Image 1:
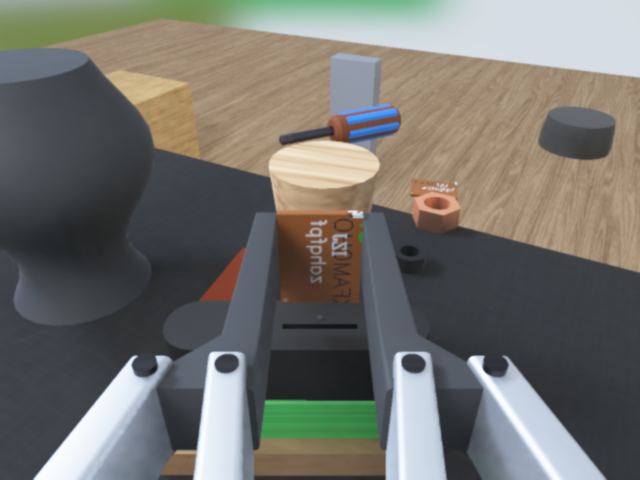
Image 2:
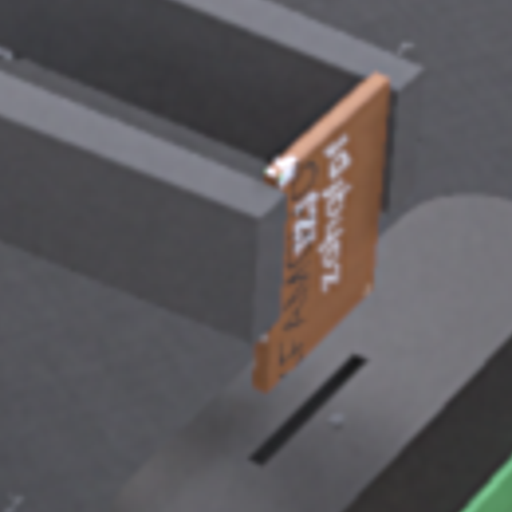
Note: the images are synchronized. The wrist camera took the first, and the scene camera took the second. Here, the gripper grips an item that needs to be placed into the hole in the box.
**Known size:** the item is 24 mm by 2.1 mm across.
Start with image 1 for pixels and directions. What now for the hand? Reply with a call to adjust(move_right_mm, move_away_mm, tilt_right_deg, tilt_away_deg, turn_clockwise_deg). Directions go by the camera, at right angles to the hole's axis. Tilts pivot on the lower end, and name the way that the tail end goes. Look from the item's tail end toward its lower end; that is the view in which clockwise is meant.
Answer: adjust(0.0, 0.0, 0, 0, 0)
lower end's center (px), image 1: (319, 300)
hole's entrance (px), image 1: (319, 326)
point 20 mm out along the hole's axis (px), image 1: (320, 277)
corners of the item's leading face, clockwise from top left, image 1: (281, 298), (358, 298), (358, 302), (281, 302)
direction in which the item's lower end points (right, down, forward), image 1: [0.00, 0.83, 0.55]
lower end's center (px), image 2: (313, 339)
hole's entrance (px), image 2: (309, 408)
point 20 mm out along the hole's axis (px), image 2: (318, 279)
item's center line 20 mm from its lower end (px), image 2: (322, 206)
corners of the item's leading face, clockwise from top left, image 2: (251, 388), (358, 284), (373, 291), (266, 395)
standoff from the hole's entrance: 11 mm
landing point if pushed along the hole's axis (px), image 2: (308, 408)
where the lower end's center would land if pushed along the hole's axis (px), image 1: (319, 326)
